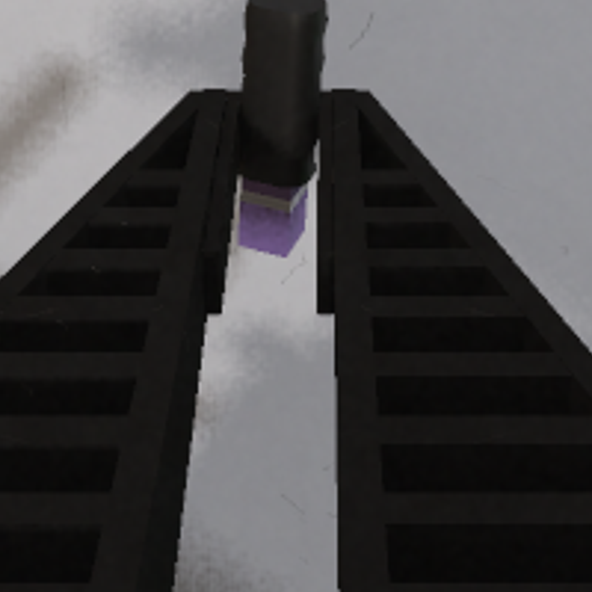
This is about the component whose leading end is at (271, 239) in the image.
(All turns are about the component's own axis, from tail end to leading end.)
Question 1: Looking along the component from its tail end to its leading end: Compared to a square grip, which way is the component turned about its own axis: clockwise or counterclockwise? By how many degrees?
Clockwise, 19°
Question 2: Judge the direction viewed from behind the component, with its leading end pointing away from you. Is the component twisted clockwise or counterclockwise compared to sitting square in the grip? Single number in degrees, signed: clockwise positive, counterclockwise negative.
19
